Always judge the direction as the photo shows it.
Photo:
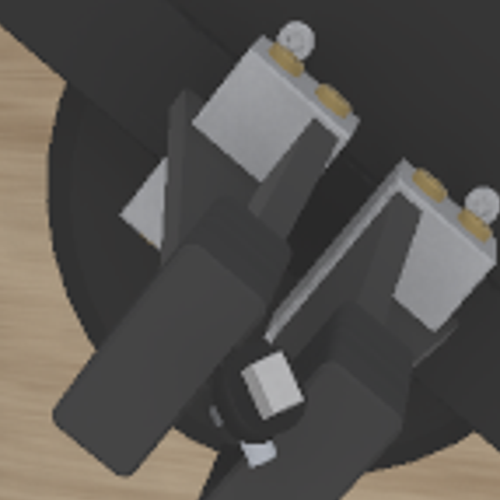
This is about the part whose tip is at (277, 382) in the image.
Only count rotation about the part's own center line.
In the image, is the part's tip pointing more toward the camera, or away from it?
toward

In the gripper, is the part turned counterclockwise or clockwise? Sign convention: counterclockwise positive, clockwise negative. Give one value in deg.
-26
